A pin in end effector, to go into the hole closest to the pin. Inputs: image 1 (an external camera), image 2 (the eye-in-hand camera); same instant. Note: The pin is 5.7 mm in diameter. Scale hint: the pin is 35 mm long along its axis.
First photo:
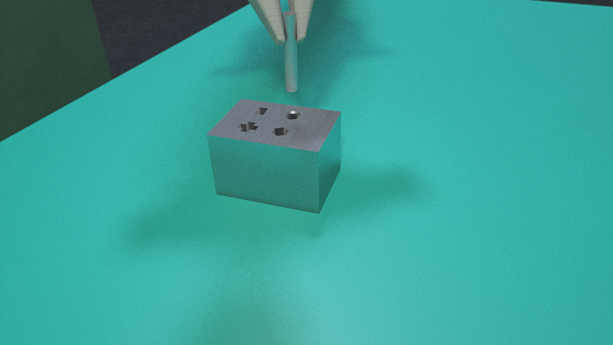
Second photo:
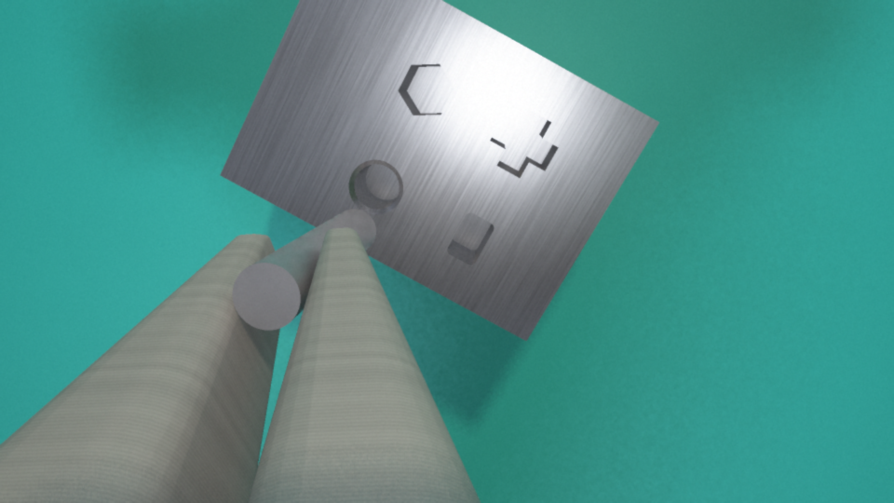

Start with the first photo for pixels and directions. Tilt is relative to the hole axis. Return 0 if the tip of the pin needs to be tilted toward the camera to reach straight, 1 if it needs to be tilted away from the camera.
0

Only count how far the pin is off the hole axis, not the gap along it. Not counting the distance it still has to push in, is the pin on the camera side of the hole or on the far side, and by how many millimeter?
On the far side, 4 mm.

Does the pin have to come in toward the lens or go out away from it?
in

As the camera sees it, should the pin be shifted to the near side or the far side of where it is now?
the near side
